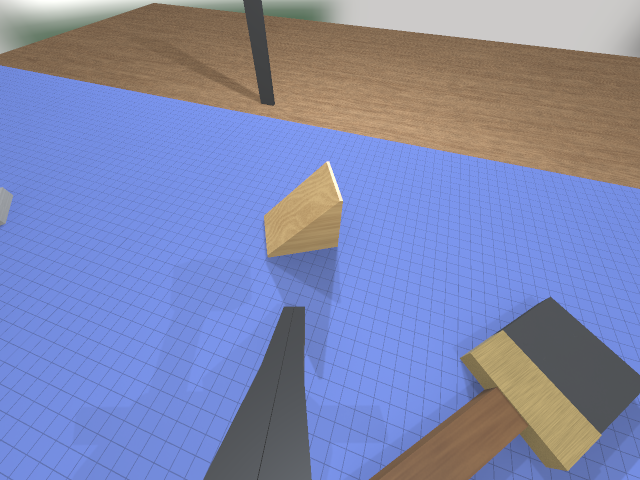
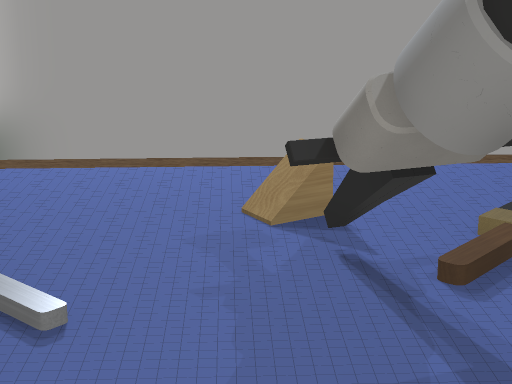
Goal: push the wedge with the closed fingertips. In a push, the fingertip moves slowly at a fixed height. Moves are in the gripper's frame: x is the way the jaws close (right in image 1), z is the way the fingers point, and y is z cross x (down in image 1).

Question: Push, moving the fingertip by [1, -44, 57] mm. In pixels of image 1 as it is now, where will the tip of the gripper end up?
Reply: [301, 219]

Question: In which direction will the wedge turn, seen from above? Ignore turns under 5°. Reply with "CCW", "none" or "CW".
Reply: CW

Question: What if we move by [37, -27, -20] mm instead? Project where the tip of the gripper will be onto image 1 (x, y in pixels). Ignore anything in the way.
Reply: [368, 287]
